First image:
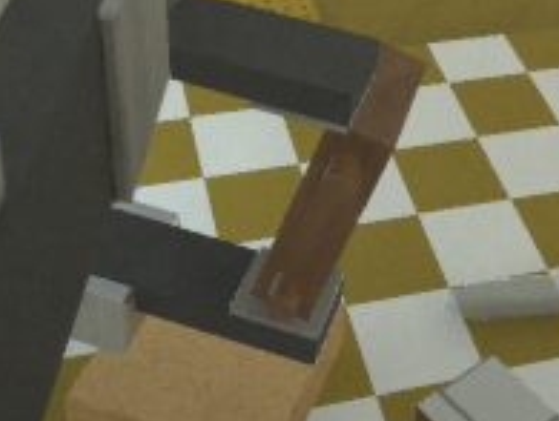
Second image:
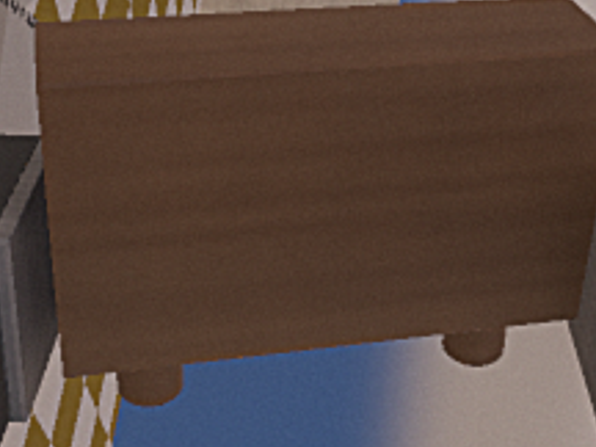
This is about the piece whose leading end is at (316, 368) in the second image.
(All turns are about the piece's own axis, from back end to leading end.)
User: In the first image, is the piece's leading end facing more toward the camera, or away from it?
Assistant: Toward
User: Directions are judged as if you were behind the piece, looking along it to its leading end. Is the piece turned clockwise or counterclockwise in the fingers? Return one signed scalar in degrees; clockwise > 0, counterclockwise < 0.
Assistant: -14
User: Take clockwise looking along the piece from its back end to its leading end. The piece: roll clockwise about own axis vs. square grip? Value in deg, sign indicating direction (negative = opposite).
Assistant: -14
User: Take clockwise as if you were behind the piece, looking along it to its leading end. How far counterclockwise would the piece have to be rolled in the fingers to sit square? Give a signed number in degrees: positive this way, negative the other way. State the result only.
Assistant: -14
